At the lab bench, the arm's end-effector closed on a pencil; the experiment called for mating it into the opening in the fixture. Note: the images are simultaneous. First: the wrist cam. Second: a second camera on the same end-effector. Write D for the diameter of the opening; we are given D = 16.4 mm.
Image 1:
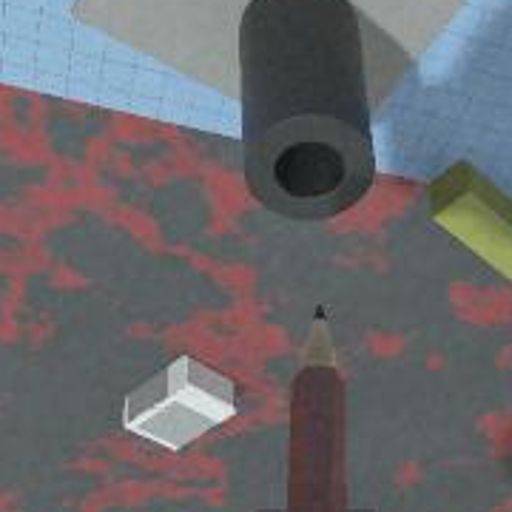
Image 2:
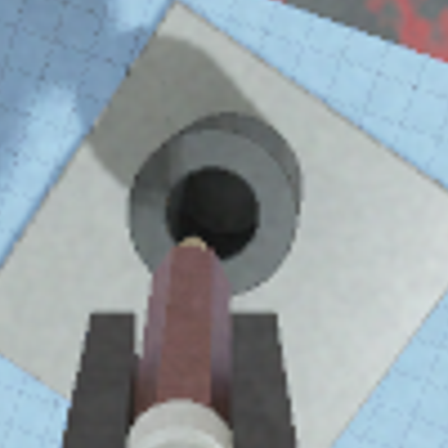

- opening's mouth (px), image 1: x=309, y=172
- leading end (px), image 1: x=319, y=306
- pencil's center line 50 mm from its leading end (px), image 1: x=316, y=492
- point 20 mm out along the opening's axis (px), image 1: x=315, y=237
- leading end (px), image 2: x=193, y=238
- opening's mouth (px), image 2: x=212, y=214
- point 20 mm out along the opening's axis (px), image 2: x=202, y=229
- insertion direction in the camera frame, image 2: [0.07, -0.23, 0.97]
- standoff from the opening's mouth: 38.6 mm
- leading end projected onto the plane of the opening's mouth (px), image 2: x=212, y=208
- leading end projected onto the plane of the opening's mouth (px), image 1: x=309, y=176
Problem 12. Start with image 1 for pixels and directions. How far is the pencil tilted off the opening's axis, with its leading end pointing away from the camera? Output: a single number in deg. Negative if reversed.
7.4
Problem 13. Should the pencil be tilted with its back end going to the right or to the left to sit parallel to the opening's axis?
right
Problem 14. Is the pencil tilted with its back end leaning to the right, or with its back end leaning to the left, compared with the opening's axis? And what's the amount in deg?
left, 3.8 degrees
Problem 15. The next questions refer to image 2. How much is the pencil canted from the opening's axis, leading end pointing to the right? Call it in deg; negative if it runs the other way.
-4.0
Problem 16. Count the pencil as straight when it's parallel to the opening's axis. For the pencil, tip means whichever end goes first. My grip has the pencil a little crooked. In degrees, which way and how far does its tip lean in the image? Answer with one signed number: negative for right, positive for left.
4.0°
